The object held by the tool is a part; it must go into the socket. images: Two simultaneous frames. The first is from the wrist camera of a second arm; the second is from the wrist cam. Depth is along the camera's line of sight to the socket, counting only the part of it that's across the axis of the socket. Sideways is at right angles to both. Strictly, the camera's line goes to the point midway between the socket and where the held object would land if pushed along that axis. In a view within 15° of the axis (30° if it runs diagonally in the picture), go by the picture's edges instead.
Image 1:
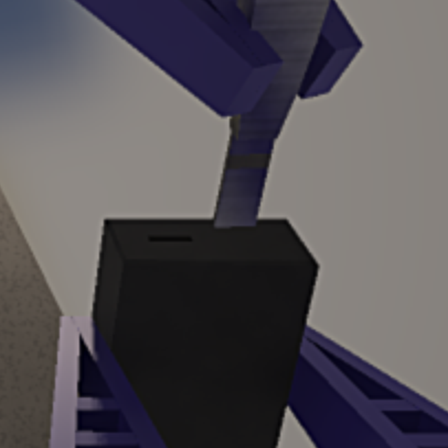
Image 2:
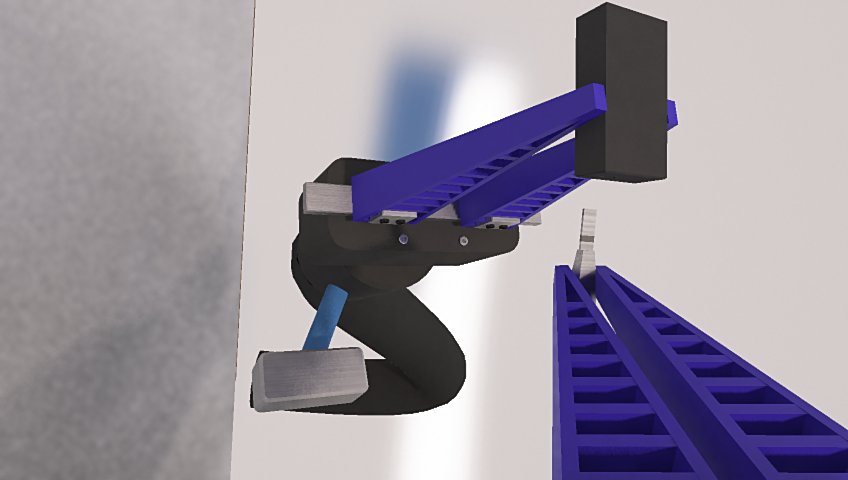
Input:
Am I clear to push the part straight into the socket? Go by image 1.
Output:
No. Swing the part's back end 6° farther from the camera, pivoting on its tip. Roll it 3° clockwise, as seen from its back end. Shift the part 7.4 mm left and 9.1 mm farther from the camera. Then slide it straight in.
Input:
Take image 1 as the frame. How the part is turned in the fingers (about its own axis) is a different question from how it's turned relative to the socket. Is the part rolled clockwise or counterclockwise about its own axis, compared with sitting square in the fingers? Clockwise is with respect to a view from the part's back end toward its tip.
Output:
Clockwise
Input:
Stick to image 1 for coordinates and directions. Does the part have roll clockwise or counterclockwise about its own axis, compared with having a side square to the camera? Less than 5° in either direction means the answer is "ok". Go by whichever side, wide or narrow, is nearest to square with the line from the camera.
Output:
Counterclockwise
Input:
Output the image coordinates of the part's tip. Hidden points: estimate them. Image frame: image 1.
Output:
[233, 224]
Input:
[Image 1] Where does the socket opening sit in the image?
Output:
[170, 238]
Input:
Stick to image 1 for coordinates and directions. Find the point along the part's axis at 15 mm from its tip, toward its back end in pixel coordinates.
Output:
[256, 120]
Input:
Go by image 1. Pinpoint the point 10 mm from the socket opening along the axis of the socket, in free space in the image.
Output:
[180, 173]
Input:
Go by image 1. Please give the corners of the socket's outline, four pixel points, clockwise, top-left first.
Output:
[147, 236], [190, 236], [193, 241], [149, 241]
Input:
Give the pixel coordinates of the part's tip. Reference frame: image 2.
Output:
[589, 208]
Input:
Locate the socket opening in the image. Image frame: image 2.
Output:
[608, 176]
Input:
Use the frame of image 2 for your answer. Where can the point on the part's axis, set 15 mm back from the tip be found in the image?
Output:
[585, 255]
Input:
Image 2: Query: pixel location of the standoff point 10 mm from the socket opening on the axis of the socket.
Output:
[607, 210]
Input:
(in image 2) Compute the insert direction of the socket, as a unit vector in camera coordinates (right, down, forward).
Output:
[0.02, -1.00, 0.03]
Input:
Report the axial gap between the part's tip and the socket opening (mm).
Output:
8.6
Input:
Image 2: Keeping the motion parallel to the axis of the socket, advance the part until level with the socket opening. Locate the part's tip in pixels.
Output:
[590, 182]
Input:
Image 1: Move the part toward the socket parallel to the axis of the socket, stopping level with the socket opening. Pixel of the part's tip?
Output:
[222, 283]
